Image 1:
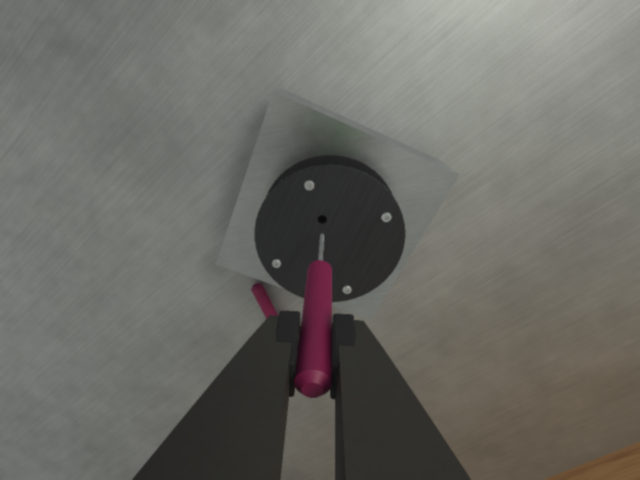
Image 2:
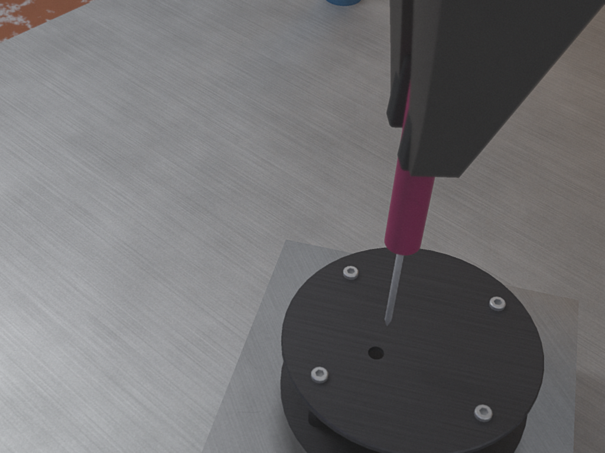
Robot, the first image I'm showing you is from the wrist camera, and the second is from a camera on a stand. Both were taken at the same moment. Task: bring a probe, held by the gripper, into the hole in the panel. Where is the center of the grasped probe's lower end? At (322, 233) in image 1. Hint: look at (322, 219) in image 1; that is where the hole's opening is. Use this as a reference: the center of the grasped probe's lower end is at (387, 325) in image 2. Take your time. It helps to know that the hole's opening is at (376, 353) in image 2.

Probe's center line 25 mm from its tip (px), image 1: (320, 259)
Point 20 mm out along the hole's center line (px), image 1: (321, 236)
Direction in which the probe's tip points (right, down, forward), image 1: [0.03, -0.44, 0.90]
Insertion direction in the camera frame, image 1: [0.02, -0.43, 0.90]
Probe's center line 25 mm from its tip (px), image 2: (398, 265)
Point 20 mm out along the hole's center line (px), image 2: (382, 308)
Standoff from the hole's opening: 11.9 mm
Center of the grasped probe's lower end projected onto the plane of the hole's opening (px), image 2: (382, 351)
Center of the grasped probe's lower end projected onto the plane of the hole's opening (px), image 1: (322, 223)

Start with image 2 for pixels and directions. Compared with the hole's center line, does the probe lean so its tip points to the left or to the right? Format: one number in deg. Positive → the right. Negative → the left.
-1

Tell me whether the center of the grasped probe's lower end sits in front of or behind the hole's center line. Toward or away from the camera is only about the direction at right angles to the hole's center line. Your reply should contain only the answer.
Behind

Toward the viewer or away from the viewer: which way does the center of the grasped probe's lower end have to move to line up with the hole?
Toward

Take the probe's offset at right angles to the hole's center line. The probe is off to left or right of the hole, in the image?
Right
